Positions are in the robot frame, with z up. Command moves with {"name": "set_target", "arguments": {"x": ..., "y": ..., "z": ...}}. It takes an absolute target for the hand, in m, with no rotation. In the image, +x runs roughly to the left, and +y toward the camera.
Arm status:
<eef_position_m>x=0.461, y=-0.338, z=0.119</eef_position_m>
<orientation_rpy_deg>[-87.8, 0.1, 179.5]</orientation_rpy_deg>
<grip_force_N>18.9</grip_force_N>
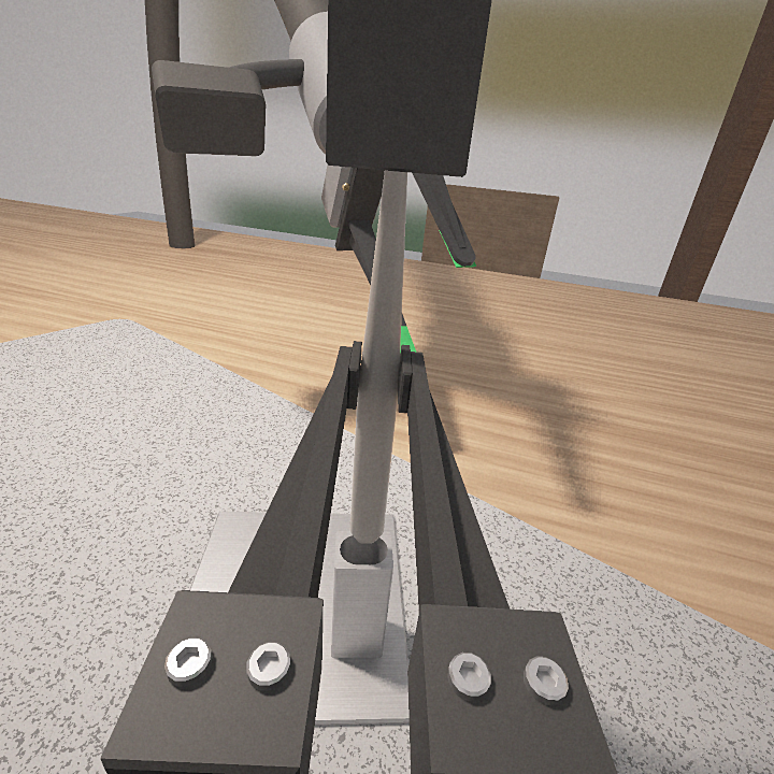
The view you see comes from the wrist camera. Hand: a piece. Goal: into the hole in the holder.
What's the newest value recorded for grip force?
18.9 N
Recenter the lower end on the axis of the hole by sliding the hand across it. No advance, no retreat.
{"name": "set_target", "arguments": {"x": 0.461, "y": -0.339, "z": 0.119}}
